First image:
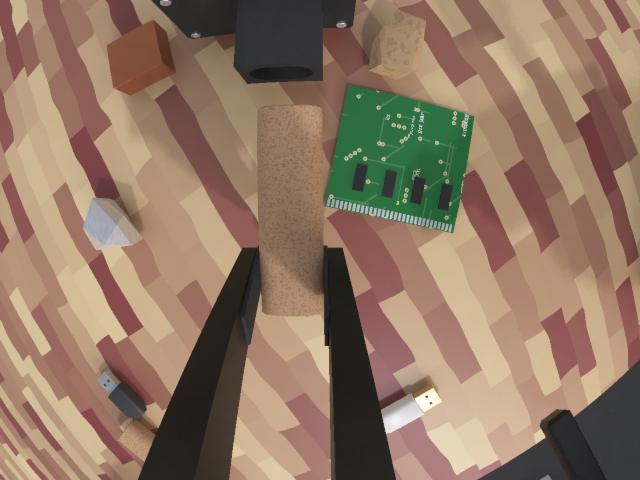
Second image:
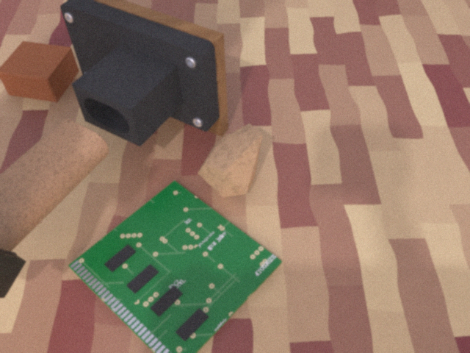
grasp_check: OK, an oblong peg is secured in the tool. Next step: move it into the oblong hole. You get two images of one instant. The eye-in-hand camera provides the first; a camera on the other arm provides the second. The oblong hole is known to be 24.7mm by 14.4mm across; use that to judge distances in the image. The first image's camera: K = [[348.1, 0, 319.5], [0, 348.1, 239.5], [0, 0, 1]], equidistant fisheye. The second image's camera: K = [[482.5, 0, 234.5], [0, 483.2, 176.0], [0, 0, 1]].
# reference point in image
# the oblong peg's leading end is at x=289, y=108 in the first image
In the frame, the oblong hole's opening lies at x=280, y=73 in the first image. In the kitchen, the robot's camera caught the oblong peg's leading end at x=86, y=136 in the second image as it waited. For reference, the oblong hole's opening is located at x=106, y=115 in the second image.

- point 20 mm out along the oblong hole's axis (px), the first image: x=280, y=122
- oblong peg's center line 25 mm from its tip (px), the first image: x=290, y=175
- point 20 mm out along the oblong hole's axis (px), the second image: x=73, y=145
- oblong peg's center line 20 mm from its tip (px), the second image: x=50, y=169
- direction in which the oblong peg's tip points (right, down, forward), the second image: [0.51, -0.67, 0.54]
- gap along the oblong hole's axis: 16 mm
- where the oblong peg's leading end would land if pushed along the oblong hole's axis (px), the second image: x=111, y=113
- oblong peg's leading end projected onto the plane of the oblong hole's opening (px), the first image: x=290, y=70
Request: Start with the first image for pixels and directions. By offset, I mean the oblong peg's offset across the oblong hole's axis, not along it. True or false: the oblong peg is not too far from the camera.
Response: True
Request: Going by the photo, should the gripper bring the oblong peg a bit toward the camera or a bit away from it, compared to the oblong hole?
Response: A bit away from the camera, 4 mm.
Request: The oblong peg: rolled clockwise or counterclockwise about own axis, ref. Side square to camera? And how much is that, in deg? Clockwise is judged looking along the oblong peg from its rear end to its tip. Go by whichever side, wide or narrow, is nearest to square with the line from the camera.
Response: 5° counterclockwise
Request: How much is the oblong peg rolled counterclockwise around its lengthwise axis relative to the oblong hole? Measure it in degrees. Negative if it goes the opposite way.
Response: -2
